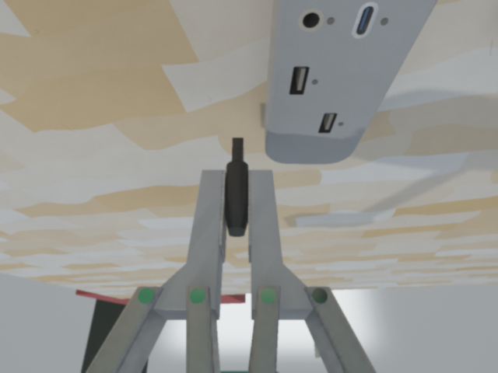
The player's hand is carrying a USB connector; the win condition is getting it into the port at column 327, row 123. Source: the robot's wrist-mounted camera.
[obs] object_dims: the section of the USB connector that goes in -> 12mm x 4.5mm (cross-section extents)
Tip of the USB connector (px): (238, 145)
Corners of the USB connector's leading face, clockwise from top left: (232, 137), (243, 137), (243, 153), (233, 153)
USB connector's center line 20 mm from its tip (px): (237, 187)
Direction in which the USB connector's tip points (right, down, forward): [0.00, -0.89, 0.46]
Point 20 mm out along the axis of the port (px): (333, 166)
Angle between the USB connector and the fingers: 6°
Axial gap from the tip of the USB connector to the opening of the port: 4.6 mm
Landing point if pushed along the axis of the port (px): (238, 136)
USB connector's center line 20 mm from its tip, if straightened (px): (237, 187)
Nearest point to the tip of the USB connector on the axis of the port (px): (328, 132)

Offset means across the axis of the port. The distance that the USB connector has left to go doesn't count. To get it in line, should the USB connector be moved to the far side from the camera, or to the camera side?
To the camera side, 4.4 mm.

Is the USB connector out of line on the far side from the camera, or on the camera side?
On the far side from the camera, 4.4 mm.

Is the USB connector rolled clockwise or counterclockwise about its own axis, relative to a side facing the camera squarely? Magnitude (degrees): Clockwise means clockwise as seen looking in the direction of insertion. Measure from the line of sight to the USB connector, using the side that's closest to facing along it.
Counterclockwise, 3°
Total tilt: 0°
